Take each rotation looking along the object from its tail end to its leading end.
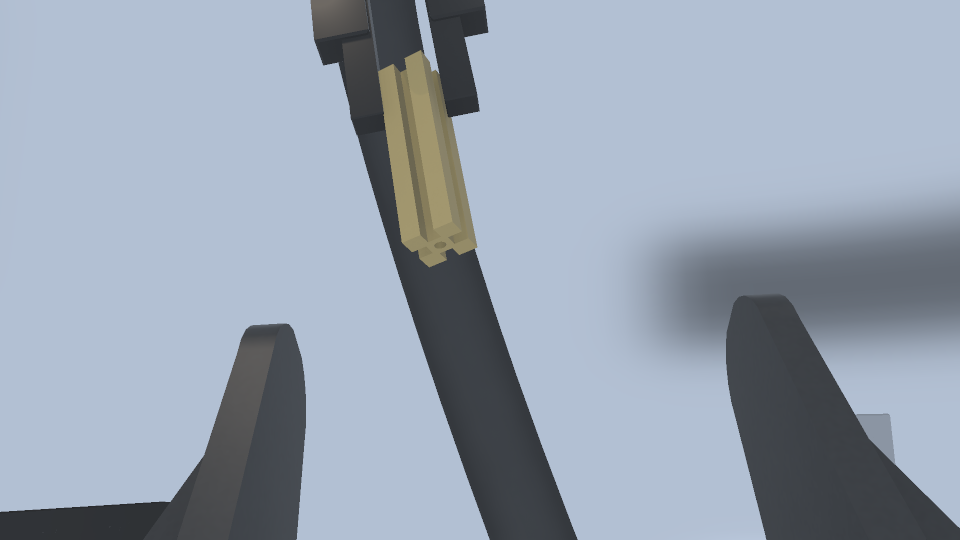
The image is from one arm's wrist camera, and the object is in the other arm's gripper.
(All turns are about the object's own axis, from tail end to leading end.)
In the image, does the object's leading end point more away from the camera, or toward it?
Toward
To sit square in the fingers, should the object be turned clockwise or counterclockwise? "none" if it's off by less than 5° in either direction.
Counterclockwise
